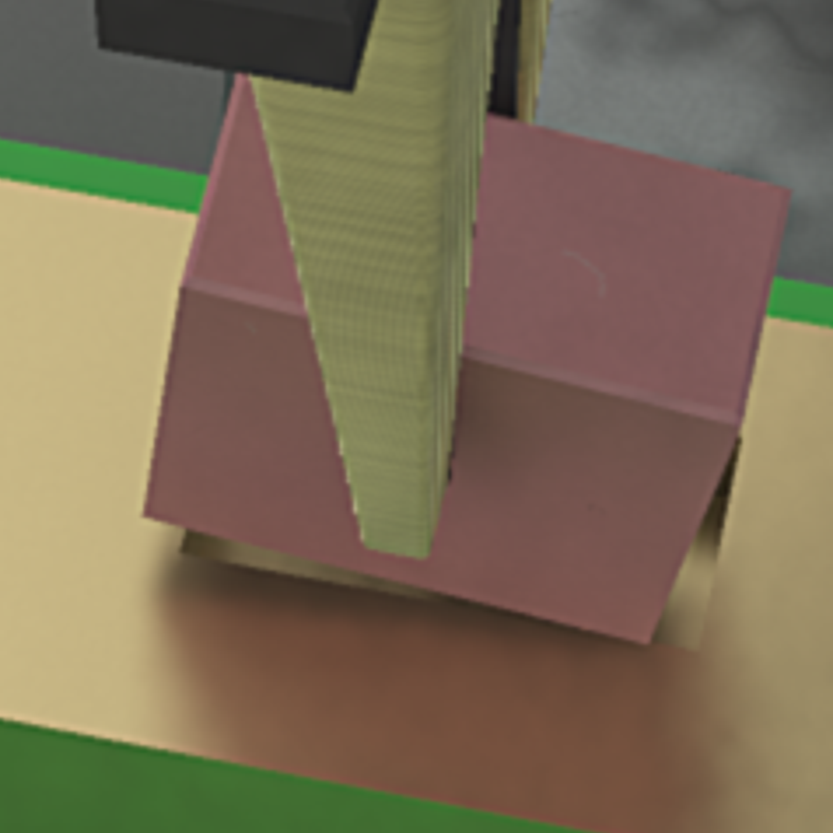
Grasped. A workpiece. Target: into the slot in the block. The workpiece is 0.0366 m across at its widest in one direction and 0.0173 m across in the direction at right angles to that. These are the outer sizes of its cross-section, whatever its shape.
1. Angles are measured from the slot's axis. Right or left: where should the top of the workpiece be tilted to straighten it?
left
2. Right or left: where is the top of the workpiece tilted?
right
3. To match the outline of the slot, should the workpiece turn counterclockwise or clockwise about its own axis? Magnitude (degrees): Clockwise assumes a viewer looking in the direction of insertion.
0°
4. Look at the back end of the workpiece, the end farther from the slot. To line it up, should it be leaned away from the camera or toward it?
Away
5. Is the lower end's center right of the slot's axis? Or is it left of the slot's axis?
Left
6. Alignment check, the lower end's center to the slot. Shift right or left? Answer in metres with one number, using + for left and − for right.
-0.0031
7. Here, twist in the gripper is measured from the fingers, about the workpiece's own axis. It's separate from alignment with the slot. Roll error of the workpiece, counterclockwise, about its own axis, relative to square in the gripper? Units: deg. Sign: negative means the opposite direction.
0
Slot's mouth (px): [463, 493]
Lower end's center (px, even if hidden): [420, 474]
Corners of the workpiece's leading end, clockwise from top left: [205, 313], [684, 433], [640, 637], [151, 515]
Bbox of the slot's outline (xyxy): [178, 343, 743, 650]
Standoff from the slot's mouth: 0.0036 m
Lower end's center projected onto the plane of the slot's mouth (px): [420, 500]
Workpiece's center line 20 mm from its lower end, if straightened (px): [422, 318]
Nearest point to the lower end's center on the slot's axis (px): [463, 467]
